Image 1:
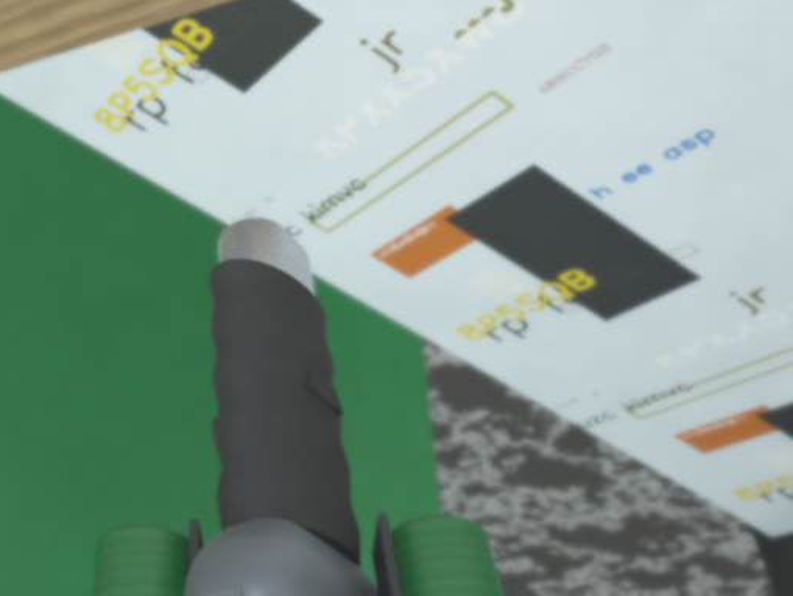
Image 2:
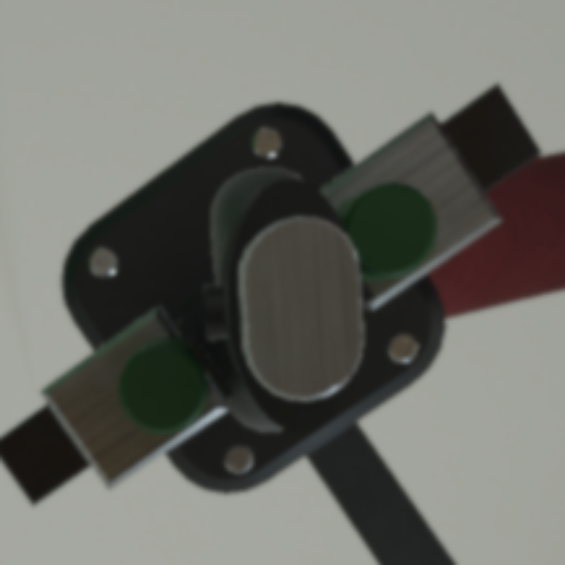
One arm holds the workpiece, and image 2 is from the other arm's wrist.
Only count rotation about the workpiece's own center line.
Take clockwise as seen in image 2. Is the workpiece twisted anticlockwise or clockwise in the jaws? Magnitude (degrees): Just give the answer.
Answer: 30° clockwise
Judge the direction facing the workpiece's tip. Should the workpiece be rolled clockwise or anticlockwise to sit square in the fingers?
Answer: anticlockwise
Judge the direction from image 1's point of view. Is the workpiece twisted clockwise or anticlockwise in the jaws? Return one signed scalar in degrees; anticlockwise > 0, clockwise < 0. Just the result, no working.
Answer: 30
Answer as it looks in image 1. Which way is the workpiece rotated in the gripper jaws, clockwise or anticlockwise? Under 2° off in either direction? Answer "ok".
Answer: anticlockwise
